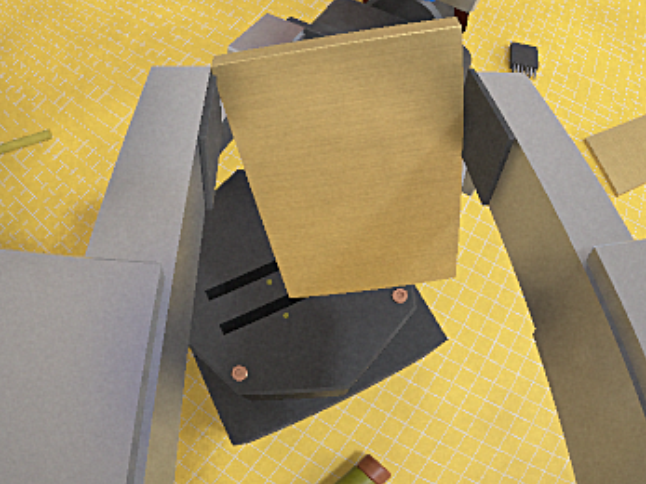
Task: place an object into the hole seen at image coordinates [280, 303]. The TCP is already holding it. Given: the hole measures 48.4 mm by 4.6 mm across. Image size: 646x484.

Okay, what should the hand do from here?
Tilt the object's upper end 8° to the right and 19° toward the bottom of the picture, pivoting on its bottom. Twist it 25° anticlockwise, as seen from its upper end. Move the object 29.4 mm to the left and 7.0 mm toward the top of the picture. Then push it straight in.
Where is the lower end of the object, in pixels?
(372, 284)
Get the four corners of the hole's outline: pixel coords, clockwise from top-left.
(218, 324), (335, 271), (340, 281), (223, 335)
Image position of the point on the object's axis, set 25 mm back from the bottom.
(364, 228)
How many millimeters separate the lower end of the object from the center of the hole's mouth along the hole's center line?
Unclear when looking along the axis: roughly 42 to 62 mm. A side view would settle it.
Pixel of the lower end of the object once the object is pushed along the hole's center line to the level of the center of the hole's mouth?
(360, 317)
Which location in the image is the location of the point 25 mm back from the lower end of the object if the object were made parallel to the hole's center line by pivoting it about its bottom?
(381, 254)
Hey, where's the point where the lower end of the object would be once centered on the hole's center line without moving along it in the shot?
(269, 266)
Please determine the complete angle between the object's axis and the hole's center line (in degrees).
20
